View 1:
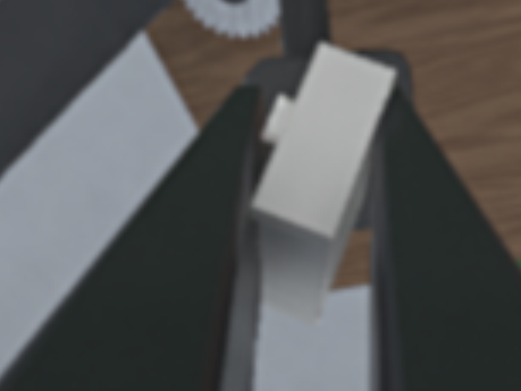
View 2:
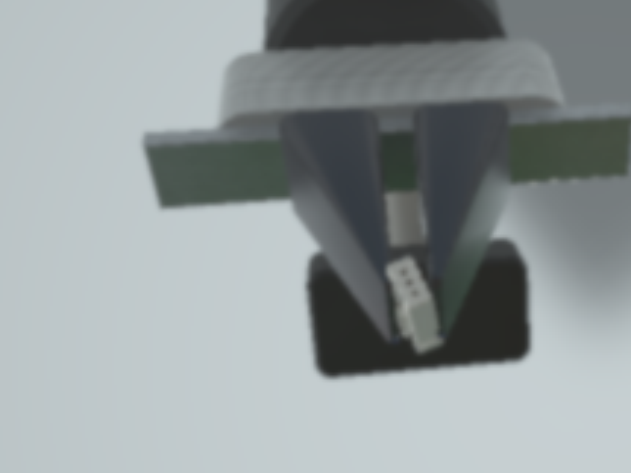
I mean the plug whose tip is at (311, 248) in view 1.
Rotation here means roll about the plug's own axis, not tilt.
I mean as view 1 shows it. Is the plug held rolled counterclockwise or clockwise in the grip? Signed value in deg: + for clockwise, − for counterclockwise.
19
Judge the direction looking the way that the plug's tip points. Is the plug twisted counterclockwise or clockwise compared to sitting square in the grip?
clockwise
